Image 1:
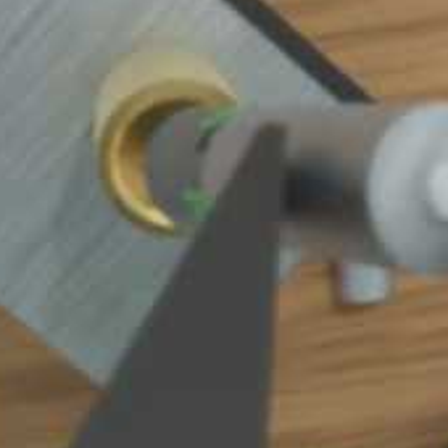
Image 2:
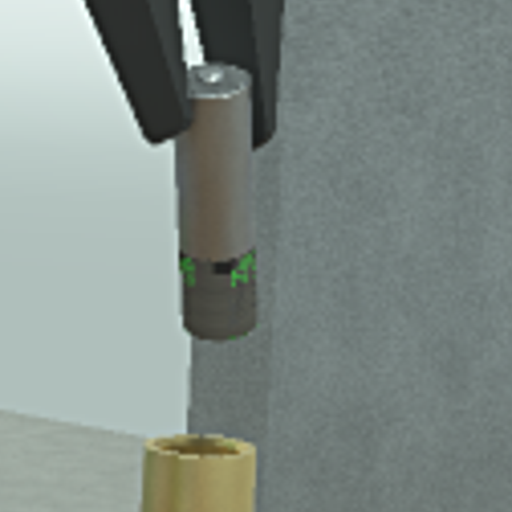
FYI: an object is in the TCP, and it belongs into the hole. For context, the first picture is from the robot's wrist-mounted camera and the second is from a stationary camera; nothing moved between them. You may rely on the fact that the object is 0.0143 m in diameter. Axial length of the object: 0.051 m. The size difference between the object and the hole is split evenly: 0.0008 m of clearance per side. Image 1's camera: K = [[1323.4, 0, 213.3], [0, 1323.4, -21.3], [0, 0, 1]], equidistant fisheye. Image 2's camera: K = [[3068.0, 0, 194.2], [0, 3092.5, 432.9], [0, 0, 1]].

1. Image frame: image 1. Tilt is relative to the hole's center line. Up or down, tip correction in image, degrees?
Up 9.9°

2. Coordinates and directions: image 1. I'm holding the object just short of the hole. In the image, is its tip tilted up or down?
Down

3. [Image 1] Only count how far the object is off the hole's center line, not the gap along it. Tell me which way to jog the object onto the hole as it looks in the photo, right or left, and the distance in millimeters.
Left, 0.8 millimeters

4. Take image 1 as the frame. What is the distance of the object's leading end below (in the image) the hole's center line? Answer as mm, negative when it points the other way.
-4.2

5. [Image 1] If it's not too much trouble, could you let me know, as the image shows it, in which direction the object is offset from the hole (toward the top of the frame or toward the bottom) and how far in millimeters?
Toward the top of the frame, 4.2 mm

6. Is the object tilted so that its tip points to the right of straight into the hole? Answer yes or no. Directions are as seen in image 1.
no
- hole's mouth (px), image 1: [178, 159]
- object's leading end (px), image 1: [201, 169]
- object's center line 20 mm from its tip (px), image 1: [279, 176]
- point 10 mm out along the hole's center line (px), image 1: [184, 176]
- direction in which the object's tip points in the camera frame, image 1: [-0.40, 0.09, 0.91]
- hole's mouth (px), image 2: [200, 446]
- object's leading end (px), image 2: [220, 323]
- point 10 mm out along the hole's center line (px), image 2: [202, 394]
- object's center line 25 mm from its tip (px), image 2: [215, 204]
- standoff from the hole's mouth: 24.1 mm
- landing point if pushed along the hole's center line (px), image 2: [213, 450]
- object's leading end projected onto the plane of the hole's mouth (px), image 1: [184, 127]

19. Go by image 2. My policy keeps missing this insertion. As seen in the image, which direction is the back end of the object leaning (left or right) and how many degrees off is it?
Left, 4.6 degrees

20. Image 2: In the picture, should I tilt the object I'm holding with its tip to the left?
Yes
